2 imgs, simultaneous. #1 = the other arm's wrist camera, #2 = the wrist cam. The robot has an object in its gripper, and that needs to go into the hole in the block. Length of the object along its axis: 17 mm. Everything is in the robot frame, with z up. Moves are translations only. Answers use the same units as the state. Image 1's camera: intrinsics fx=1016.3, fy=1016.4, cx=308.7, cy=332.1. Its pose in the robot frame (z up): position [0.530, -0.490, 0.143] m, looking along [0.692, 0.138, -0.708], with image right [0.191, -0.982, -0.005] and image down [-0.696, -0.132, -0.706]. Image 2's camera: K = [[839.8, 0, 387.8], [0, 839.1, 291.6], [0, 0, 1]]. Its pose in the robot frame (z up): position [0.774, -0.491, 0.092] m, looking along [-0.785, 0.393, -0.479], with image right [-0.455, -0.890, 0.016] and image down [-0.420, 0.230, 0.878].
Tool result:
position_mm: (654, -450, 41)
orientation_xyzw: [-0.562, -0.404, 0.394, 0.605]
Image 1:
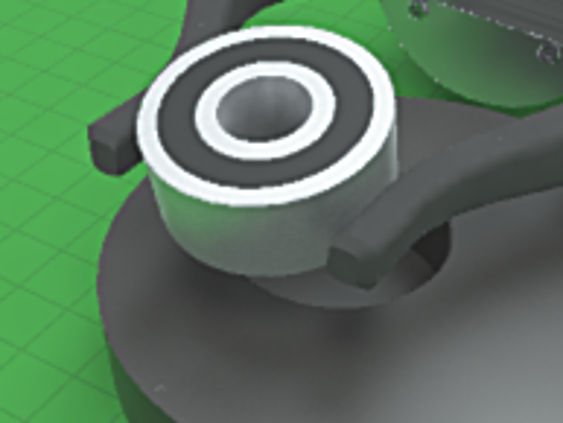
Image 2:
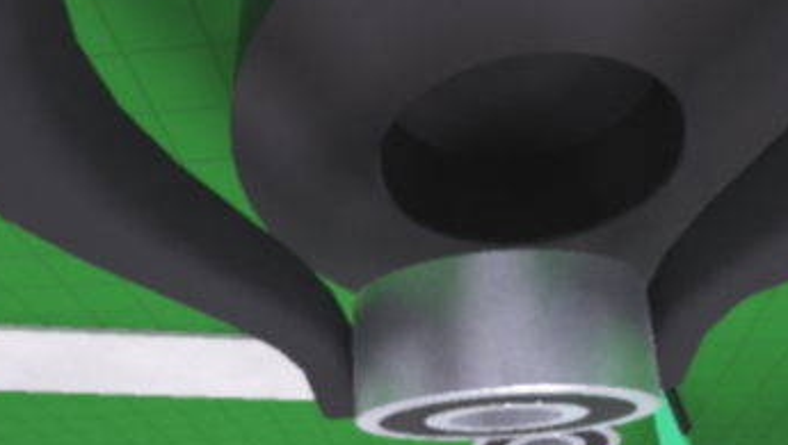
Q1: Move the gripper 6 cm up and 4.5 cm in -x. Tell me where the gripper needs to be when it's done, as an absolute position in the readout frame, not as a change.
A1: (609, -450, 101)
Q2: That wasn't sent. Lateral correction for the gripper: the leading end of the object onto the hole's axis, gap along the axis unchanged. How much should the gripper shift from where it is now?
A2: (8, -10, 0)
